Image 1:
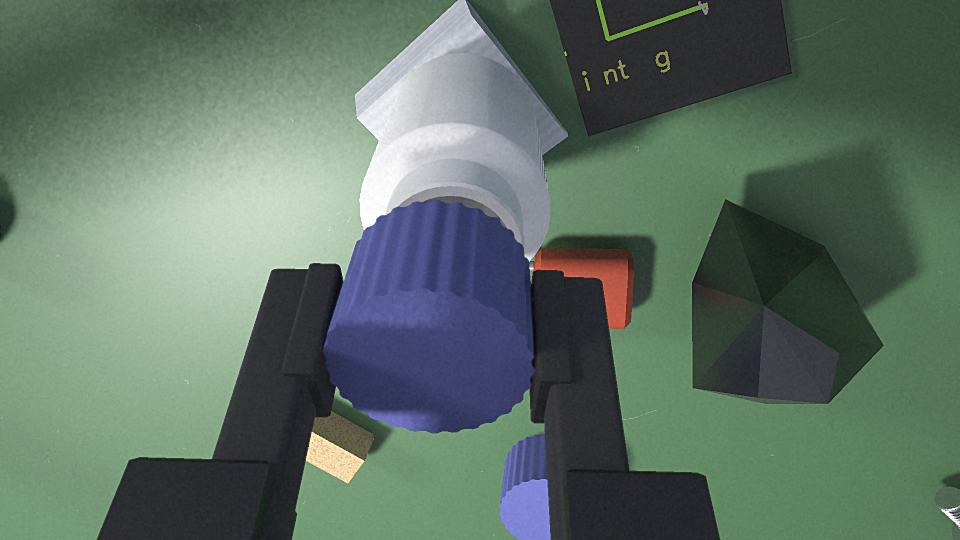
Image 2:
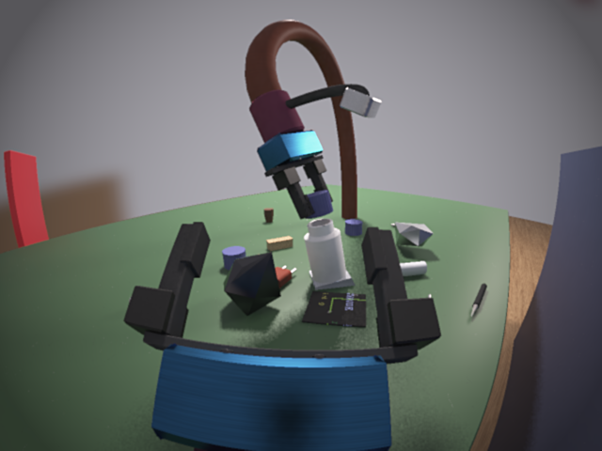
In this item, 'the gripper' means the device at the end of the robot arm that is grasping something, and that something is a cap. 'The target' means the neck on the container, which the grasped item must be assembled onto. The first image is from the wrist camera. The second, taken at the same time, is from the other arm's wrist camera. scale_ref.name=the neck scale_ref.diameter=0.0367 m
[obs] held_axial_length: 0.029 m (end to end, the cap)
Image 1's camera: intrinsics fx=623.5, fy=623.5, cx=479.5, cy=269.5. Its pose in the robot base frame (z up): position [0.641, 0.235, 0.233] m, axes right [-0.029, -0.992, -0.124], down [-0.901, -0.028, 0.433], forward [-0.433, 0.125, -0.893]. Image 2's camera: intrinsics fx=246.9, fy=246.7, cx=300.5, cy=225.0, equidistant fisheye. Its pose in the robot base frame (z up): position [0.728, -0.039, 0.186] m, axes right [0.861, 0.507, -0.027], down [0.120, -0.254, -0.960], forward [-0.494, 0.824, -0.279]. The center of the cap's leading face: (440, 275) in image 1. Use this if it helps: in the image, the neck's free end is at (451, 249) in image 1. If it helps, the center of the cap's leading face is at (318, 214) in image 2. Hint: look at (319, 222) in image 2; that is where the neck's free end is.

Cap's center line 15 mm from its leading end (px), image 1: (435, 319)
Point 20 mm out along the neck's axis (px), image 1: (447, 296)
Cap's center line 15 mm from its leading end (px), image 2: (316, 203)
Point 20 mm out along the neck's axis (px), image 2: (317, 209)
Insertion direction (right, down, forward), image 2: [0.20, 0.93, 0.30]
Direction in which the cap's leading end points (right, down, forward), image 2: [0.26, 0.94, 0.23]
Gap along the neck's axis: 12 mm
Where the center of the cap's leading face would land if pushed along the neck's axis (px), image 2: (320, 222)
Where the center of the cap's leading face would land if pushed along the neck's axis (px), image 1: (443, 248)

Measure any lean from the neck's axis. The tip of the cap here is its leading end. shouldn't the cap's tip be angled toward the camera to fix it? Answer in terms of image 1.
no

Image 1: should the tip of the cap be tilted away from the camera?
yes

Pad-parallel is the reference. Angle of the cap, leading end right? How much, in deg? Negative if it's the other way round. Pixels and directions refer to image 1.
+1

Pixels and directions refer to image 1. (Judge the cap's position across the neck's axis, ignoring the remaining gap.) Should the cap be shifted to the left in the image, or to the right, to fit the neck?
It should be shifted to the right.

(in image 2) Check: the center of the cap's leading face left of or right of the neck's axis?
Right

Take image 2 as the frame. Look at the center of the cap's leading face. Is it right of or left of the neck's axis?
Right
